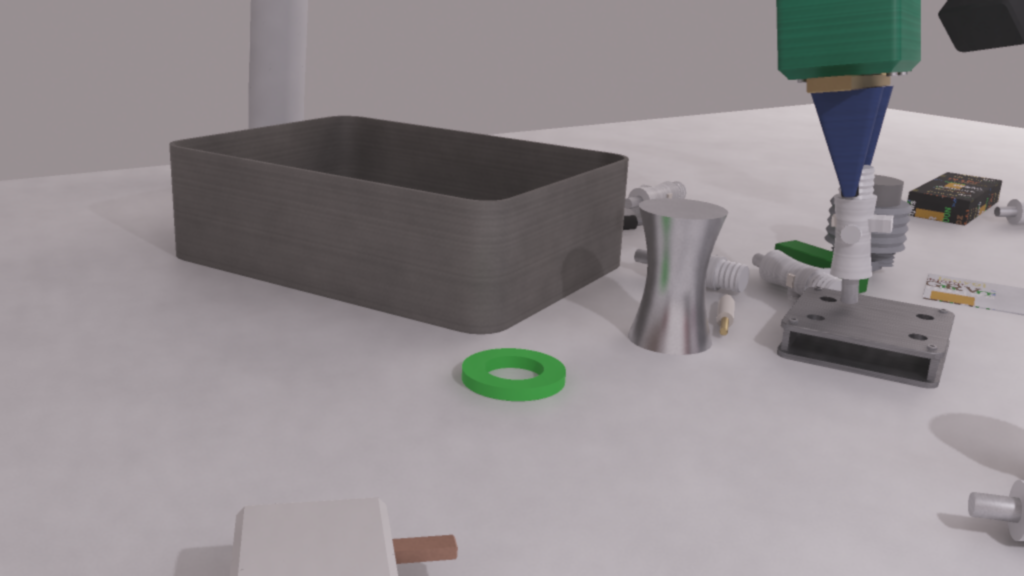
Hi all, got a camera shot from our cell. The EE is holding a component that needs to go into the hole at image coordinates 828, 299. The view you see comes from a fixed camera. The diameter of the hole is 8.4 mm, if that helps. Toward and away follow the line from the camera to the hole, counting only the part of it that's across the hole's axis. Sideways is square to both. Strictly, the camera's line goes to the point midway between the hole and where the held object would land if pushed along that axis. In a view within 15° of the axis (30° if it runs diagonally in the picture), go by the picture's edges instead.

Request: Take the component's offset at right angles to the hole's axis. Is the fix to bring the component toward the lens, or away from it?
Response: Away from the lens, 8.7 mm.
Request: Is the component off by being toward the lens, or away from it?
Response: Toward the lens, 8.7 mm.
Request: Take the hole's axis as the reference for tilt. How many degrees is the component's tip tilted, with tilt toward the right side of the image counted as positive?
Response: 5°
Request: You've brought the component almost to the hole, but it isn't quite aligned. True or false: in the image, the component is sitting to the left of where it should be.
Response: False
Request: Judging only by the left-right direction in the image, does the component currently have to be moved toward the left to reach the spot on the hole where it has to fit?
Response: Yes
